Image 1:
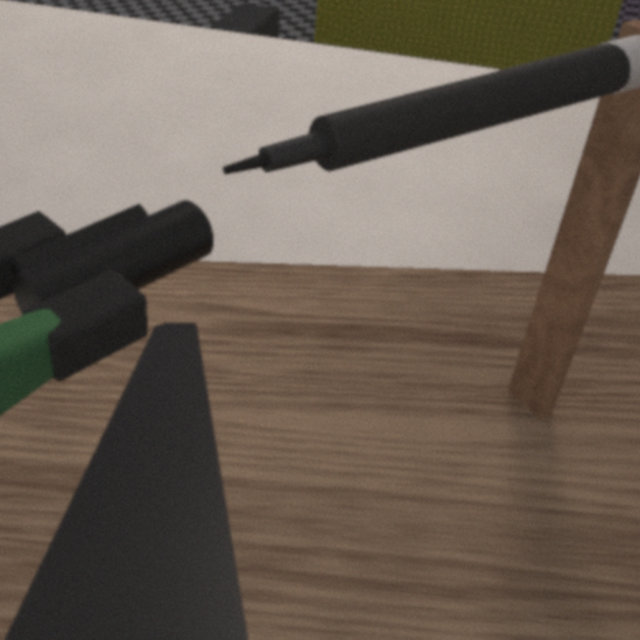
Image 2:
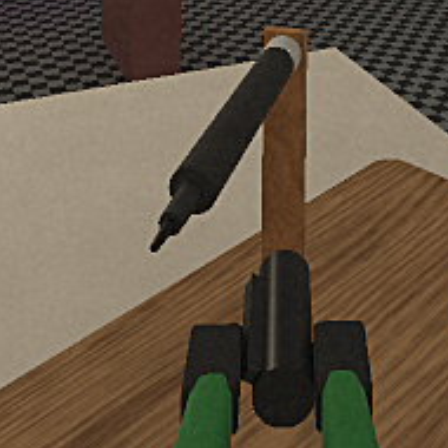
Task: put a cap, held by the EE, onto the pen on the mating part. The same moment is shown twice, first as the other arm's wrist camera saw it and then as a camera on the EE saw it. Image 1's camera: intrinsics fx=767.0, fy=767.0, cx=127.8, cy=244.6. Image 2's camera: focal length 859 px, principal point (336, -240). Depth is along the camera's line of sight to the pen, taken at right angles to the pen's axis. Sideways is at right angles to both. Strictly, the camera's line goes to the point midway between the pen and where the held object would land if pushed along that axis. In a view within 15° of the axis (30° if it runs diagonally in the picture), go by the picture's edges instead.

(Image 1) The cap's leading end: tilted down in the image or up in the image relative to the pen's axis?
up
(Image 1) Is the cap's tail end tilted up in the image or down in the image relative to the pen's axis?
down
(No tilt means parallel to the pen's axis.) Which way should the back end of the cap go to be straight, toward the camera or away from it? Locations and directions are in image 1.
Away from the camera, by 12°.
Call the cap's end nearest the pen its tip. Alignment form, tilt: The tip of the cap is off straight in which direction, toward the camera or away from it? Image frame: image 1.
The tip is off straight by 12° away from the camera.
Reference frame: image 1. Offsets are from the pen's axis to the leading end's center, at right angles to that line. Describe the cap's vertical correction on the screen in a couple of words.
Move it up
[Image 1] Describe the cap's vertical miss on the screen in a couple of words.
Too far down
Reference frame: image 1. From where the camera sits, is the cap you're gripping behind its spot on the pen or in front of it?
In front
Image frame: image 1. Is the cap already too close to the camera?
Yes
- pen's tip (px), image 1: (224, 170)
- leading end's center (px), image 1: (195, 227)
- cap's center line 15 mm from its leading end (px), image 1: (115, 265)
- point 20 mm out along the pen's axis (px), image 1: (135, 193)
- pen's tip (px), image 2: (153, 248)
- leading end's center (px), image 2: (284, 274)
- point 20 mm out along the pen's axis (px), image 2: (113, 309)
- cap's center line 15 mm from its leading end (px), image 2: (283, 330)
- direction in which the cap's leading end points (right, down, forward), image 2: [-0.06, -0.03, 1.00]
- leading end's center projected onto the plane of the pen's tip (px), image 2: (311, 204)
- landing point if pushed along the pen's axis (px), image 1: (326, 190)
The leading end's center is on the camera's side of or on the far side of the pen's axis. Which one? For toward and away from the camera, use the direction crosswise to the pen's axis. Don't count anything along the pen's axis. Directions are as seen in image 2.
camera's side
